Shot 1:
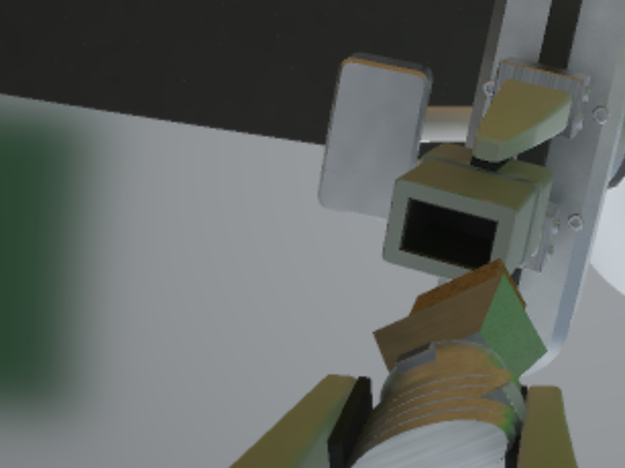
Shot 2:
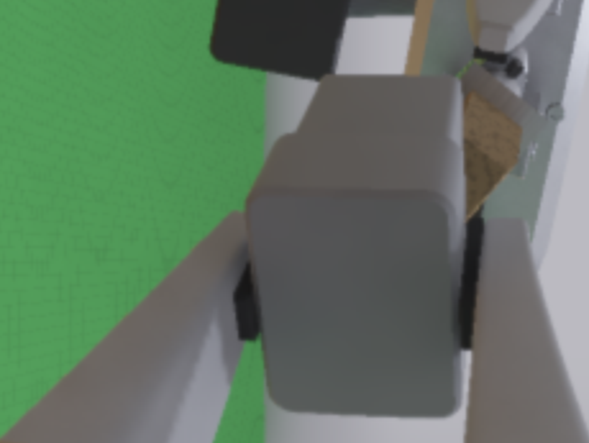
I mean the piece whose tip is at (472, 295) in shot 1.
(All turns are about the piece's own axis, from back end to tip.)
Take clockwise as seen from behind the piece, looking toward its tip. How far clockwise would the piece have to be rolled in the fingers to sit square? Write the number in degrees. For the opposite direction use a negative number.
28
